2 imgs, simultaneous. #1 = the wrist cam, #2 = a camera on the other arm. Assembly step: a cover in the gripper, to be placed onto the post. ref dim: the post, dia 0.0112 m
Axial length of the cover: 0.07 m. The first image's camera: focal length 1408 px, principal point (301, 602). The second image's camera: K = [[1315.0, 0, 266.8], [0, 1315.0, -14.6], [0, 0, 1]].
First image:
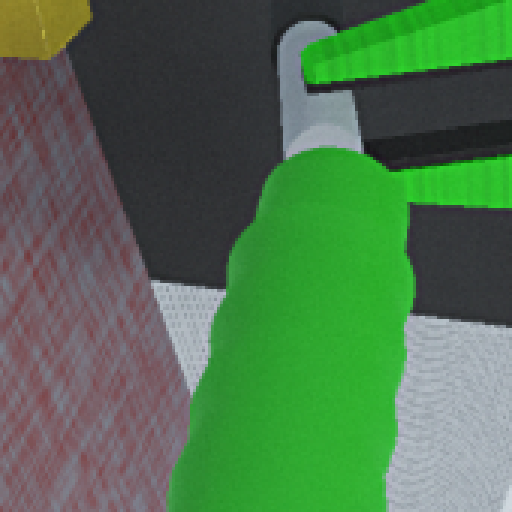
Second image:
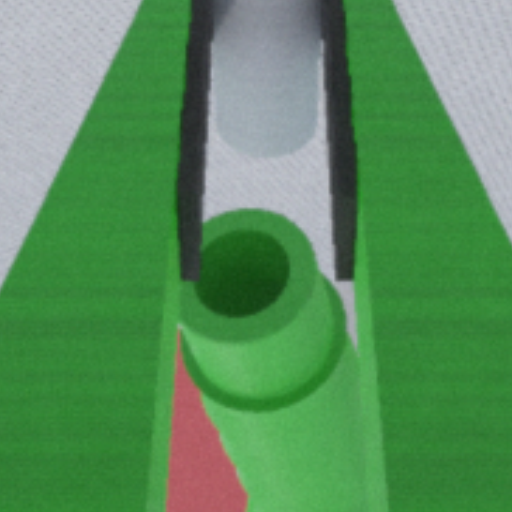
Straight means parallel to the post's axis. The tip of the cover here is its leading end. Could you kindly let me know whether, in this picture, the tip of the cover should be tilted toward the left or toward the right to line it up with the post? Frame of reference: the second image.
The tip should be tilted toward the right.
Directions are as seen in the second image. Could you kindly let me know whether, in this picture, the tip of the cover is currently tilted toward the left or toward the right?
The tip is tilted toward the left.
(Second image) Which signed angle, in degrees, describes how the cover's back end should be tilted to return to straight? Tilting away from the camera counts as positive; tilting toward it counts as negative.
-10°
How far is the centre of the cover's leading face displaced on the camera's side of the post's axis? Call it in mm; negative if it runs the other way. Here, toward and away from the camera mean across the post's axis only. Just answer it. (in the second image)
0.3
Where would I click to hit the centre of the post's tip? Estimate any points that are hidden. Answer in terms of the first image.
(325, 164)
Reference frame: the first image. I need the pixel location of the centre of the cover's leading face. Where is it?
(334, 212)
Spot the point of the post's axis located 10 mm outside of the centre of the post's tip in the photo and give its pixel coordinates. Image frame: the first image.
(328, 191)
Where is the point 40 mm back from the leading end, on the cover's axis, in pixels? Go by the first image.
(292, 427)
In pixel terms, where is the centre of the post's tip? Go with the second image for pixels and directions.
(266, 121)
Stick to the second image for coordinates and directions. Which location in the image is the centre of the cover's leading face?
(241, 272)
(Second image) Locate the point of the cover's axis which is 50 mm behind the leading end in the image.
(304, 441)
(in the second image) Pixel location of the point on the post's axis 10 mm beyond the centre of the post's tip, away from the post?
(266, 185)
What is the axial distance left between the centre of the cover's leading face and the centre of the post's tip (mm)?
24.6 mm
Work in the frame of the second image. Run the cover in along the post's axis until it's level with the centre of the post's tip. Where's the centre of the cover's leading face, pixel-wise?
(239, 123)
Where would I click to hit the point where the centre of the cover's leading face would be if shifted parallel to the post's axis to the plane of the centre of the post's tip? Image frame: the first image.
(325, 143)
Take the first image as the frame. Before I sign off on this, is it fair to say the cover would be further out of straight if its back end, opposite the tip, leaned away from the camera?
Yes
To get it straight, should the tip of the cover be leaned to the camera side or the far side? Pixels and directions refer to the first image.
Lean it 10° to the far side.
